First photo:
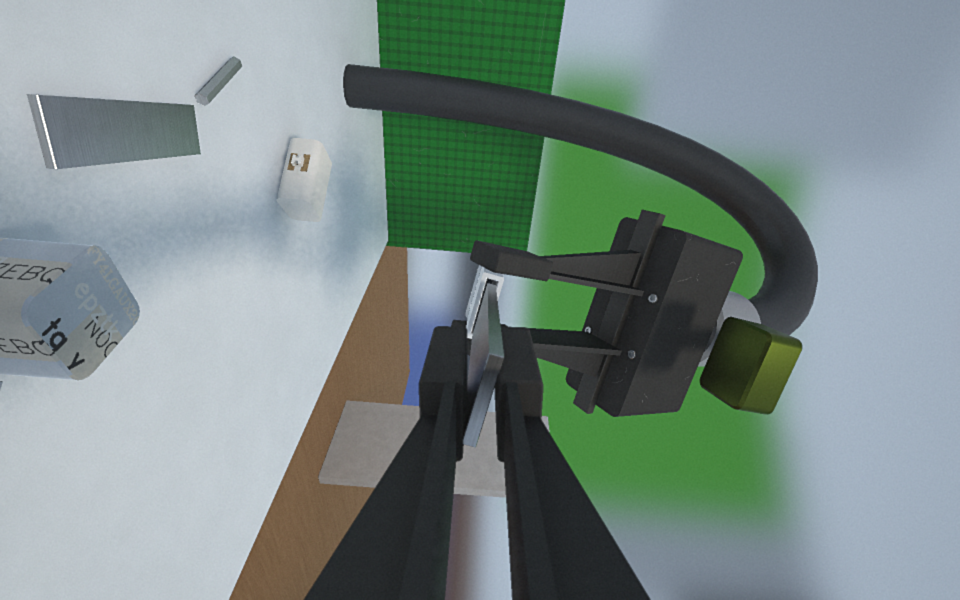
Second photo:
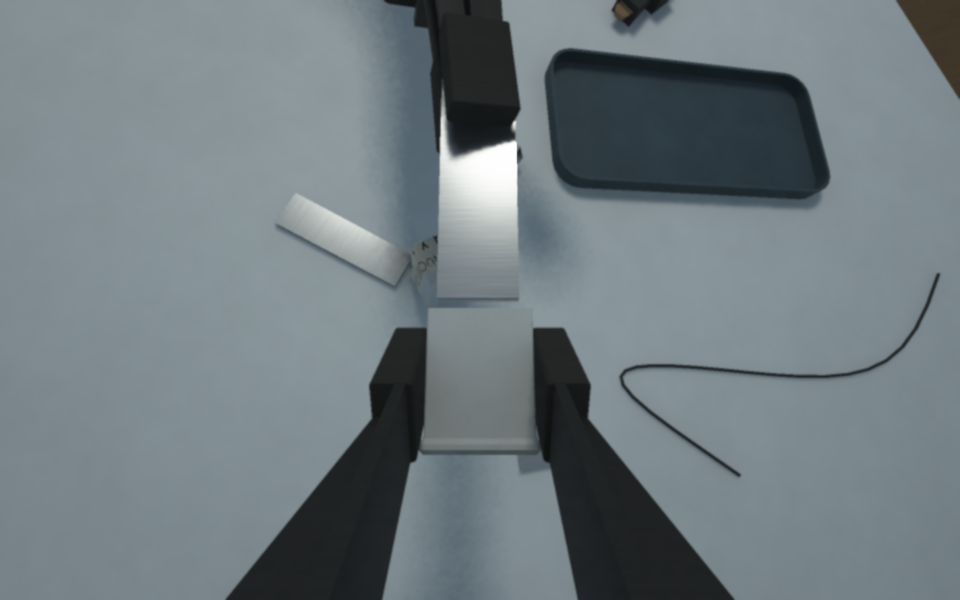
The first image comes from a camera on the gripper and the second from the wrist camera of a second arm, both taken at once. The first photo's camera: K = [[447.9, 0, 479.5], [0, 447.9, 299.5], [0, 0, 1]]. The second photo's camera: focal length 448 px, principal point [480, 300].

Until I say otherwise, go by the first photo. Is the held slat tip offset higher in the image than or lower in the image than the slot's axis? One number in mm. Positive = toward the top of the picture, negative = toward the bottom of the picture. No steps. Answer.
-0.5

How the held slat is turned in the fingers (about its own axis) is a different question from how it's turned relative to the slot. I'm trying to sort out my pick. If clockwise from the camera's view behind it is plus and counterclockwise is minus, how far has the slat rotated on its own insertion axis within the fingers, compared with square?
15°

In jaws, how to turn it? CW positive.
-15°
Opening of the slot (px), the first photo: [484, 307]
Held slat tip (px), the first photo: [483, 311]
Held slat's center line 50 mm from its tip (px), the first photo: [483, 350]
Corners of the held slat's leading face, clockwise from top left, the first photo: [487, 282], [495, 285], [480, 338], [472, 336]
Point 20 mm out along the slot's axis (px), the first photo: [484, 320]
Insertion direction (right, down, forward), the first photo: [0.01, -0.22, 0.97]
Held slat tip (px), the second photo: [478, 300]
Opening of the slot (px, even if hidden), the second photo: [480, 311]
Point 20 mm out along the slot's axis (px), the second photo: [479, 247]
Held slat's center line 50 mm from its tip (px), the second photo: [478, 150]
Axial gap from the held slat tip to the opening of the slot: 3.5 mm
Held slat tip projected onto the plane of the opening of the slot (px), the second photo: [478, 311]
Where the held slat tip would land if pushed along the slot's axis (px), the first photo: [483, 309]
